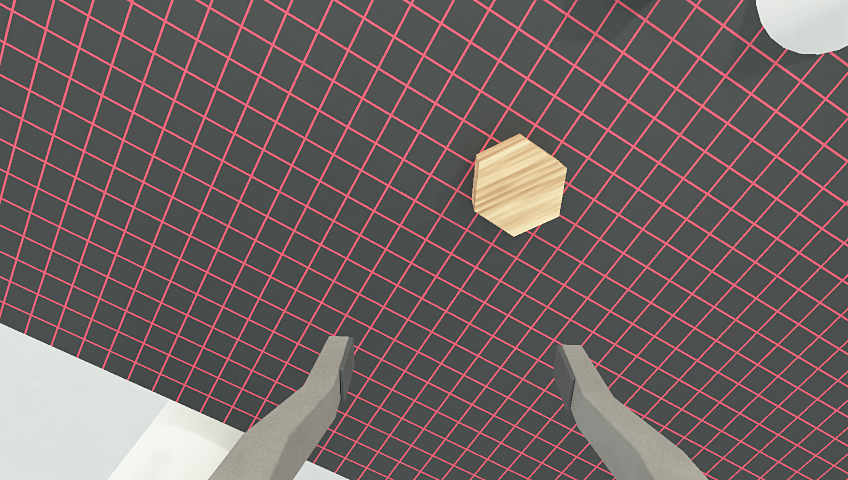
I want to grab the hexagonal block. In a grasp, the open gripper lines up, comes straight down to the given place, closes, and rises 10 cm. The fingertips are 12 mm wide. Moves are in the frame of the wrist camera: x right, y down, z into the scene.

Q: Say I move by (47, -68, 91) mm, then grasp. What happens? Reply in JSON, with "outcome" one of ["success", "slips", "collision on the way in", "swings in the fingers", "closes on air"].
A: {"outcome": "closes on air"}

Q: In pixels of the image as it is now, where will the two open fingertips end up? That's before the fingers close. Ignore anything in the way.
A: (464, 187) and (595, 192)

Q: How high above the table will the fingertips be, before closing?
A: 31 mm

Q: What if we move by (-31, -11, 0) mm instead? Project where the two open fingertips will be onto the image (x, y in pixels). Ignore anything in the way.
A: (266, 321) and (466, 328)

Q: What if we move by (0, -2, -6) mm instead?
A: (350, 350) and (558, 358)
